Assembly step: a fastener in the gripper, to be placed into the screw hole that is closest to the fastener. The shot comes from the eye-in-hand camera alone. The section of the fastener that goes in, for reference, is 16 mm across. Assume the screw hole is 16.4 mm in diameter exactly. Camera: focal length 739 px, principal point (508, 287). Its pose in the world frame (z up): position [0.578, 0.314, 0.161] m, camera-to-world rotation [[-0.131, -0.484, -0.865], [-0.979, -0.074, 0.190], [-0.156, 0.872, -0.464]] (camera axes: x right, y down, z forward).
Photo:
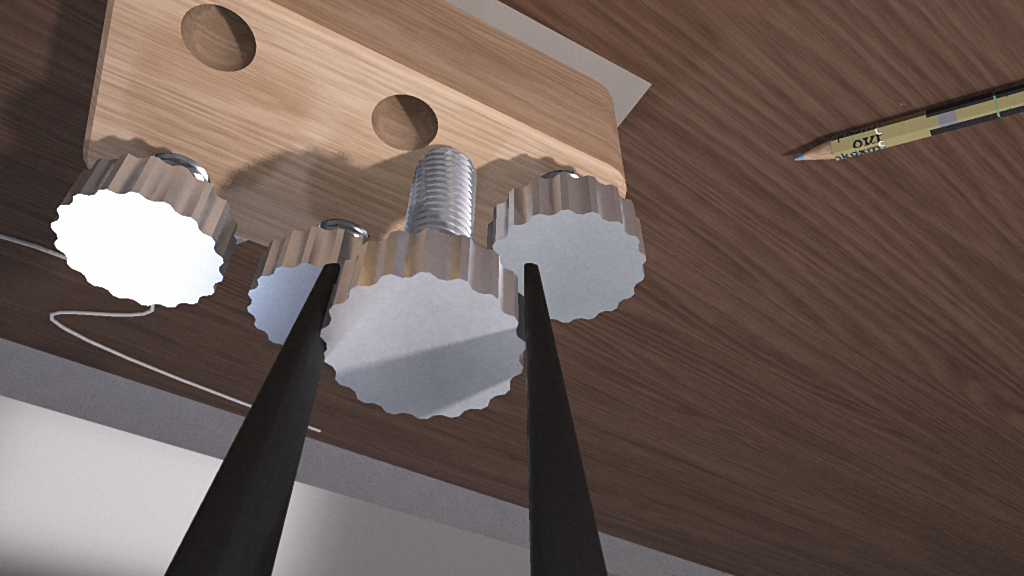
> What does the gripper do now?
Swing the fastener's rear end 7° away from the viewer, pivoting on its leading end. Shift the fastener 12 mm to the left and 10 mm toward the viewer. Then guide it straight in.
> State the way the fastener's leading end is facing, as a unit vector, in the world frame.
[-0.36, 0.19, -0.91]
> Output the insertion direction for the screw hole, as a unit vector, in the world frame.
[-0.24, 0.17, -0.95]
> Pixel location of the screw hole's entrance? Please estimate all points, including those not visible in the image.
(404, 123)
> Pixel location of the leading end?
(445, 173)
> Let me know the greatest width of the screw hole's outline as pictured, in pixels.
68
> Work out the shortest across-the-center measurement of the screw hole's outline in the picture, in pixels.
55
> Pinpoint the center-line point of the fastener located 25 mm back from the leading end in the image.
(438, 230)
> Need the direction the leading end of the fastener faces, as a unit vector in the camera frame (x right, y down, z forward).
[0.00, -0.64, 0.77]
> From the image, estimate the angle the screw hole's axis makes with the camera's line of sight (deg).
35
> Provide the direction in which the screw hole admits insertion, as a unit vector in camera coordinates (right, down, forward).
[0.01, -0.73, 0.69]
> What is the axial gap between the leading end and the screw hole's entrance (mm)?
3
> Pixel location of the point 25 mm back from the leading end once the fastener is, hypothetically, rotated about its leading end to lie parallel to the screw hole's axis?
(438, 240)
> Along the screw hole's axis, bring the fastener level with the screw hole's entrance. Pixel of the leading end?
(446, 165)
